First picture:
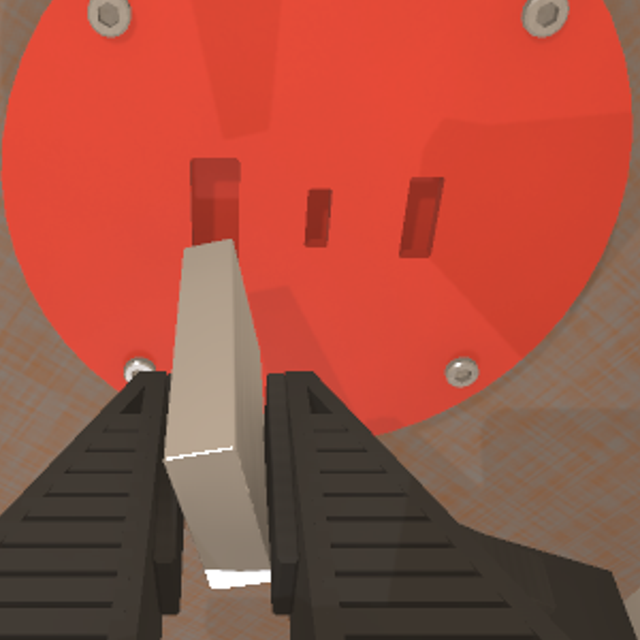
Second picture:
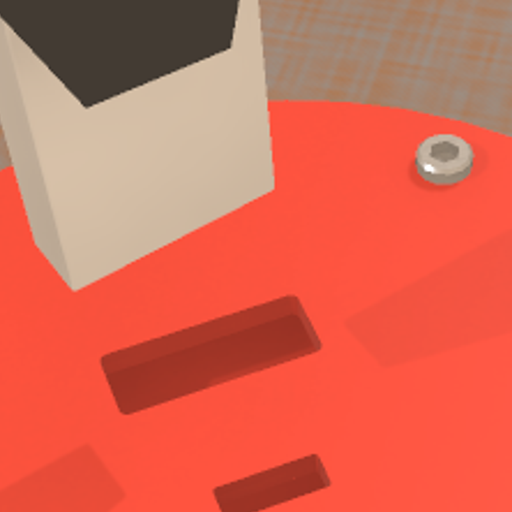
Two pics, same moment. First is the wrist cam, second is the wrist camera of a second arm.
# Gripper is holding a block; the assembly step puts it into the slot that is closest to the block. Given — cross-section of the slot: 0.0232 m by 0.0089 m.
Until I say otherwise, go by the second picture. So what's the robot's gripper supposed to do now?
Turn the block 13 degrees clockwise, as seen from its rear end. Move the block 3.1 mm right and 2.3 mm away from the camera. Then slide it straight in.
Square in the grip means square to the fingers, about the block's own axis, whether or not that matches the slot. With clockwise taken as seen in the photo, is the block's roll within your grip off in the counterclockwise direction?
Yes
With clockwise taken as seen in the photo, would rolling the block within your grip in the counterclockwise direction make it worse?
Yes
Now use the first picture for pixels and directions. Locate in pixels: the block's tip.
(223, 303)
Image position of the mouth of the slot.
(215, 218)
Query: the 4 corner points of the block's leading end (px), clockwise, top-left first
(182, 248), (232, 237), (260, 353), (215, 361)
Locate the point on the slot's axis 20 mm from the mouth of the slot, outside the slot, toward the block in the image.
(213, 271)
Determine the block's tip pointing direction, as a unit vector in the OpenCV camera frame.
[0.00, -0.60, 0.80]
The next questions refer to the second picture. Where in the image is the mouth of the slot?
(211, 353)
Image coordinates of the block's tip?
(156, 215)
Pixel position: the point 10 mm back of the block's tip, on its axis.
(141, 135)
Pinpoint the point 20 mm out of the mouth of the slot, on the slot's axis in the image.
(191, 224)
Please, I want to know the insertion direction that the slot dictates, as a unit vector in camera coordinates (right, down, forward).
[0.03, 0.57, 0.82]
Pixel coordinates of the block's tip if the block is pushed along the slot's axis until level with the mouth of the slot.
(185, 374)
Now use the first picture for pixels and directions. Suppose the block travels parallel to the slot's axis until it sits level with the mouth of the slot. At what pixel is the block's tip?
(224, 236)
